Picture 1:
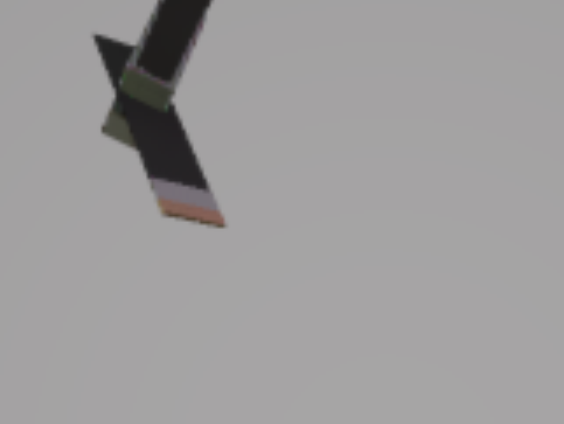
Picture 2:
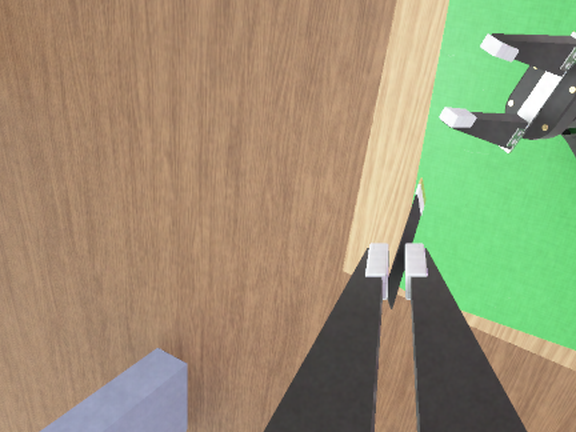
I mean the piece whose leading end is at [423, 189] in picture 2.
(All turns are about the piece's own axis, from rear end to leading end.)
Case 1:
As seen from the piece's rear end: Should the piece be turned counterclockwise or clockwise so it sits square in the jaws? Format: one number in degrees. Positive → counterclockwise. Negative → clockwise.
-9.5
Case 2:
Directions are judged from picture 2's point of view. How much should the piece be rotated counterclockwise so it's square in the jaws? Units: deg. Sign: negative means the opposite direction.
-9.5
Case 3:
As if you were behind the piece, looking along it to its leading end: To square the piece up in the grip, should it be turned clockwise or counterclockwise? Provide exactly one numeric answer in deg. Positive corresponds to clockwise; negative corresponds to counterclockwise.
9.5
